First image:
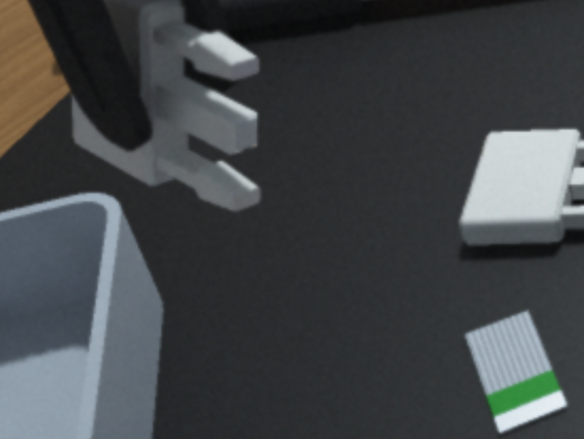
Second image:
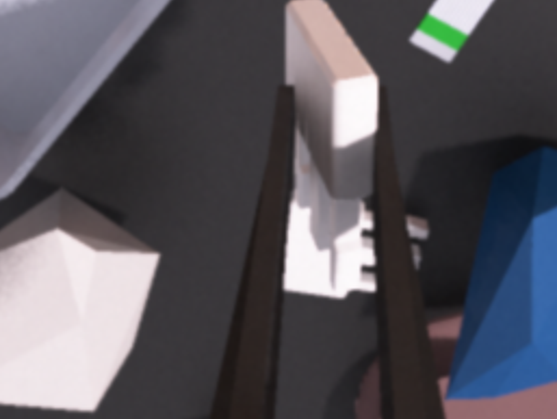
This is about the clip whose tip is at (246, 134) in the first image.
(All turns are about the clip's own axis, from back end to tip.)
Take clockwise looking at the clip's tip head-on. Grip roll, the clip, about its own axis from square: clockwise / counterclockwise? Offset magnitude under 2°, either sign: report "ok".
Clockwise
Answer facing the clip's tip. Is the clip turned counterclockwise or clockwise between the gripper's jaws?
Clockwise
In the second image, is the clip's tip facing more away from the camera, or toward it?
Away
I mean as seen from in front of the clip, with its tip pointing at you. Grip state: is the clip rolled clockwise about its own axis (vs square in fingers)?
Yes
